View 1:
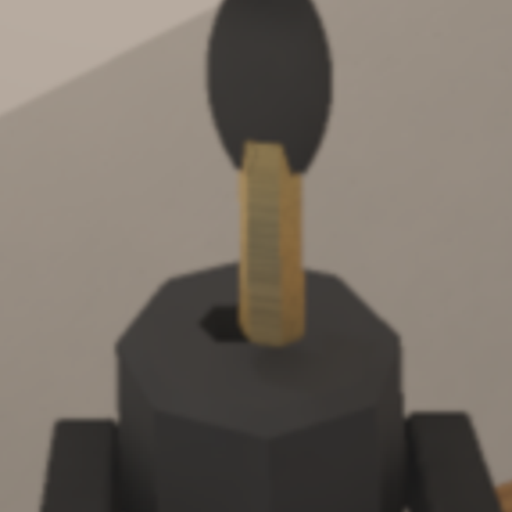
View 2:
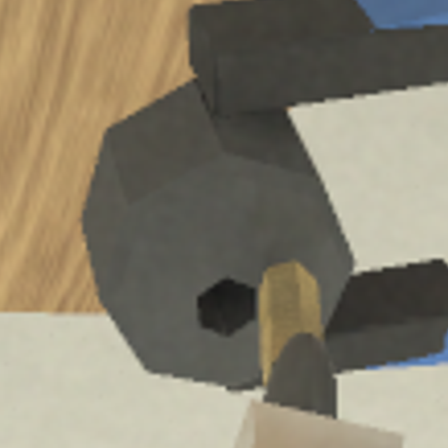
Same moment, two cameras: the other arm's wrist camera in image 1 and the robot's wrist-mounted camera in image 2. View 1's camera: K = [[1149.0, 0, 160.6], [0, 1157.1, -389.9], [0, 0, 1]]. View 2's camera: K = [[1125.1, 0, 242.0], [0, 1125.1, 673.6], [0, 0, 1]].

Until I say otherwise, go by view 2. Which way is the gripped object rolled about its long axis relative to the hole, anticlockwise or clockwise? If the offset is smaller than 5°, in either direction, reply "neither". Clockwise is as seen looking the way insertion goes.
clockwise
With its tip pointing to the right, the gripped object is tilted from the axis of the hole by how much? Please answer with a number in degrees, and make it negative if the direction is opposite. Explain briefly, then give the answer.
Tip at (287, 283)
20 mm back along its center line: (295, 393)
If it were straight, that would be at (334, 395)
The difference has a component of 35.2 px to the left
At about 10.16 px/mm, that's 35.2 / 10.16 = 3.5 mm
Its tail end leans asin(3.5 / 20) = 10° that way, so its tip points to the right
Answer: 10
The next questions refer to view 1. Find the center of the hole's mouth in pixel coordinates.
(234, 322)
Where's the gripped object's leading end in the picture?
(272, 335)
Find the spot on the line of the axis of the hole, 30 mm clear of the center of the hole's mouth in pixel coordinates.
(224, 30)
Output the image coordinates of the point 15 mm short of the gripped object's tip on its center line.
(269, 169)
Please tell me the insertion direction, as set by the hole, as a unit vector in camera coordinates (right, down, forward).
[0.03, 1.00, -0.03]
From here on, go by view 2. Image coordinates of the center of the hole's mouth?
(227, 307)
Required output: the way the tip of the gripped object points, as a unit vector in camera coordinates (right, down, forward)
[-0.02, -0.77, 0.64]
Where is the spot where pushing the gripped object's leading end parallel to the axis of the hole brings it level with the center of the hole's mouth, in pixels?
(282, 271)
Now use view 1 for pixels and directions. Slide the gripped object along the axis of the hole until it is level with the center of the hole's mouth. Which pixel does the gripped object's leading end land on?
(272, 360)
